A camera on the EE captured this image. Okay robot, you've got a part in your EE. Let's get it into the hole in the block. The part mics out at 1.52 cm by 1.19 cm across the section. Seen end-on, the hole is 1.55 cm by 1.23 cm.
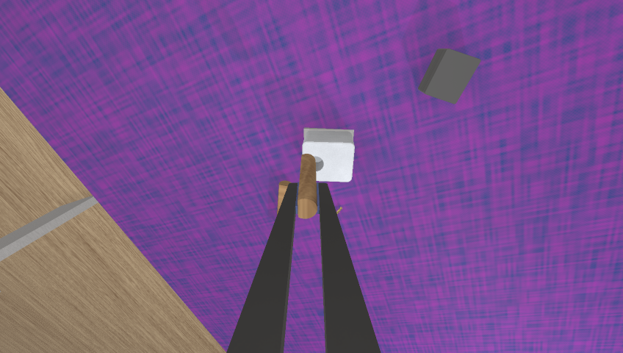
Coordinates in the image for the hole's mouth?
(315, 164)
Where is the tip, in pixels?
(306, 161)
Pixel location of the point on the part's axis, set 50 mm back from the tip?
(305, 193)
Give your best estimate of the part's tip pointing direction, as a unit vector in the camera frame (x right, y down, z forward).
[0.00, -0.49, 0.87]
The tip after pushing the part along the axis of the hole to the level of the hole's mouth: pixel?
(308, 153)
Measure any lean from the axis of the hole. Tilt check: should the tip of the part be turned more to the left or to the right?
right
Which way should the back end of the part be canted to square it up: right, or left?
It should be canted left.
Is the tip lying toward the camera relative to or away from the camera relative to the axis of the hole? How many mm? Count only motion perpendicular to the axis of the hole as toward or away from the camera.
toward, 10.0 mm
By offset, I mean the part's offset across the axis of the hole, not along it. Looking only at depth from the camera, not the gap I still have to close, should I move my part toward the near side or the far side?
Toward the far side.
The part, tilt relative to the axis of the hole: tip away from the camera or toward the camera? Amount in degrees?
toward, 0.5°
